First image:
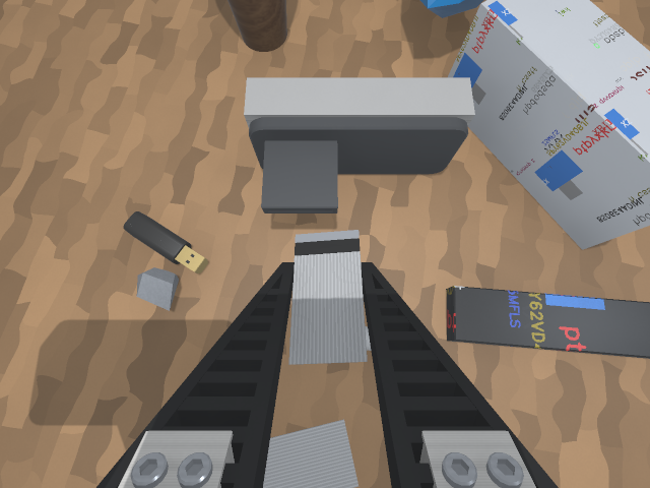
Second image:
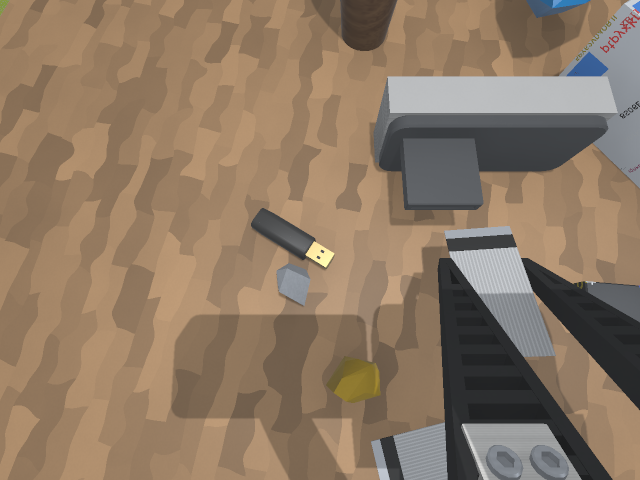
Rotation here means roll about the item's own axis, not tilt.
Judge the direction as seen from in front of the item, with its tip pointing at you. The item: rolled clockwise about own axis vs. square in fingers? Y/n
Yes
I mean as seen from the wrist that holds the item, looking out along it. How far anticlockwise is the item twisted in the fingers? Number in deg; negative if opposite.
7
